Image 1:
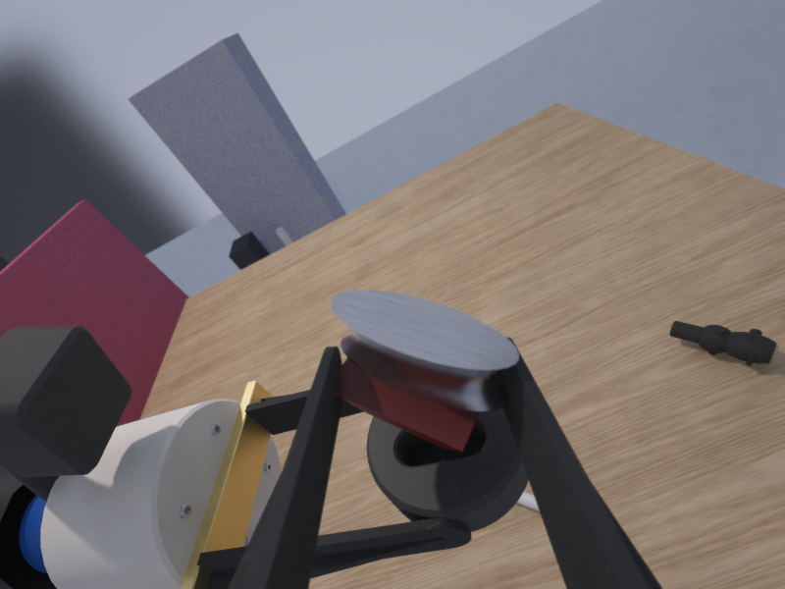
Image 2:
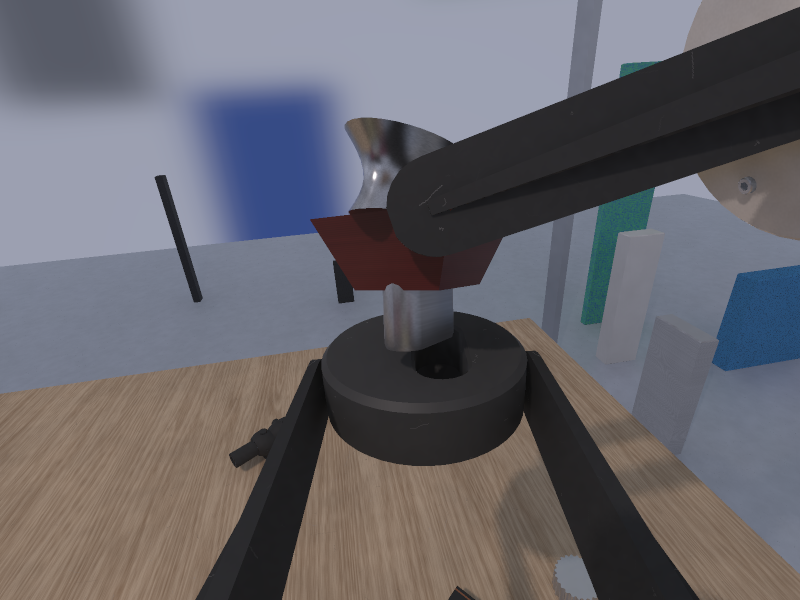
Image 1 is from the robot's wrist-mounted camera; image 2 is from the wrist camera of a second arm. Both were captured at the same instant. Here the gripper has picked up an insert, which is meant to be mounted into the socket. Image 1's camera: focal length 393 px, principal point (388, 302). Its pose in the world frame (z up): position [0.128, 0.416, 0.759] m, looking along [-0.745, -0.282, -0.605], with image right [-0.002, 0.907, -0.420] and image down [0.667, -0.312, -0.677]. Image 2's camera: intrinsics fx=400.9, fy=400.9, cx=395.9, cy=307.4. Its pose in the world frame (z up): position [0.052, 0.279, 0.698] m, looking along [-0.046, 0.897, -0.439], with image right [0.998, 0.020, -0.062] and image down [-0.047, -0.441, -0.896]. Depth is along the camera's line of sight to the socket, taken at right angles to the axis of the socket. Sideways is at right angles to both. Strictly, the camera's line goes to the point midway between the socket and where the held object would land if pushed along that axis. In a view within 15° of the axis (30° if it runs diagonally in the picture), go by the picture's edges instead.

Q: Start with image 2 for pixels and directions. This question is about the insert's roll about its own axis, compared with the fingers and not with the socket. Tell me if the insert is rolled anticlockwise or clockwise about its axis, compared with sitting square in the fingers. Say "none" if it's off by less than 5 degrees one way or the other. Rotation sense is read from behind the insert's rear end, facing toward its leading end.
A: Clockwise
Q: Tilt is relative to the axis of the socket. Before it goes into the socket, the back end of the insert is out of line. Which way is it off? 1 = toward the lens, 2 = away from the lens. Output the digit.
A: 2
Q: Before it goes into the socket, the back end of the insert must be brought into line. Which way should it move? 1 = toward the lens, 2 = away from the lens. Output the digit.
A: 1
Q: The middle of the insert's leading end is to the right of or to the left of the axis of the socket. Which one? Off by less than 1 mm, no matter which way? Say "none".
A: Left
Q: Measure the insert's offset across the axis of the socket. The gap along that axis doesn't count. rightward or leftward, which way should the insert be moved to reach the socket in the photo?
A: rightward
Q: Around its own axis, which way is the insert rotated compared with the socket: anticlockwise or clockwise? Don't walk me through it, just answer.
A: Clockwise
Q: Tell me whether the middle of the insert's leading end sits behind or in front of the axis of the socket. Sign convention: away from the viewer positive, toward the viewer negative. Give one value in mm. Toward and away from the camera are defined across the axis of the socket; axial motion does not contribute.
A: -5
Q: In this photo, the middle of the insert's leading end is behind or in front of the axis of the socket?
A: In front
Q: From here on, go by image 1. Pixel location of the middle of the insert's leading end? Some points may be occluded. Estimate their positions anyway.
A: (420, 423)
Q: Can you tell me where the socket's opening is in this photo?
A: (438, 440)
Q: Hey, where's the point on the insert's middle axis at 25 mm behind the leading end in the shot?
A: (418, 382)
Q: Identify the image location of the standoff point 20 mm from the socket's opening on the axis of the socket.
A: (421, 410)
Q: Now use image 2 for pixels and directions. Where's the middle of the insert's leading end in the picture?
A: (421, 341)
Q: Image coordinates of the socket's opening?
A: (439, 347)
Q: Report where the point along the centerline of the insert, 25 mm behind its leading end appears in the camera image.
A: (419, 249)
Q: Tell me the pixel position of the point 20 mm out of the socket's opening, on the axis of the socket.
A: (437, 281)
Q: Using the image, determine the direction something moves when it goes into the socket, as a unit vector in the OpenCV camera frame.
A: [0.06, 0.92, 0.38]
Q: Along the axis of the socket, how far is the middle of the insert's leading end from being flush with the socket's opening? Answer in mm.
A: 4 mm
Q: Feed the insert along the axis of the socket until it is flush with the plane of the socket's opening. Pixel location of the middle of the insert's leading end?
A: (422, 355)
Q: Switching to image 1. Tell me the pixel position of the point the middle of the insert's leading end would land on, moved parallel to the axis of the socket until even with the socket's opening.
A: (424, 430)
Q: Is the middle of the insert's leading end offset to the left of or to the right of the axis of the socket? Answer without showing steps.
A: Left
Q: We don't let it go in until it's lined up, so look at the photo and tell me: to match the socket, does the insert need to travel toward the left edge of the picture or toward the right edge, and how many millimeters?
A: Toward the right edge, 2 mm
